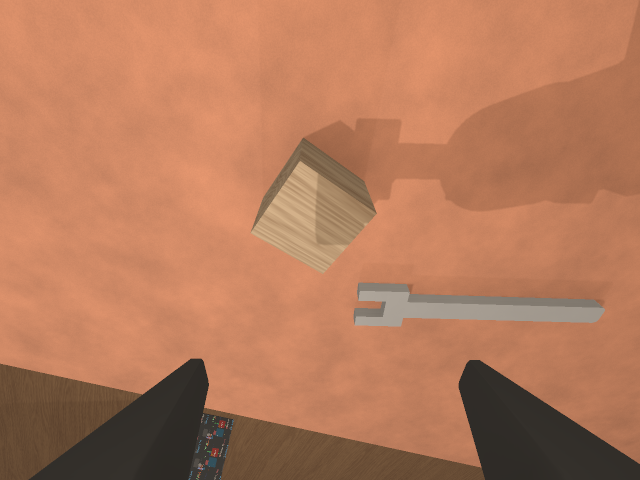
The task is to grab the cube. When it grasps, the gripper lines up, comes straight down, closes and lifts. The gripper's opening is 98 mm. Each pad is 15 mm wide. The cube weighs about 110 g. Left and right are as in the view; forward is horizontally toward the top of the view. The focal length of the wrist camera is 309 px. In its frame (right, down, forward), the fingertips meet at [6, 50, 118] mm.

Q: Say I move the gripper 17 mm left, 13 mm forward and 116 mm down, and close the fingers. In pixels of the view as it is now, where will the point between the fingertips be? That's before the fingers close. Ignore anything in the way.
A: [302, 209]

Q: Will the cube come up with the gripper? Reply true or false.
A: true

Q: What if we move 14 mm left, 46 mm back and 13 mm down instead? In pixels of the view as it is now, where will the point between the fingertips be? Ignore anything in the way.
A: [303, 407]

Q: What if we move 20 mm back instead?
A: [334, 402]
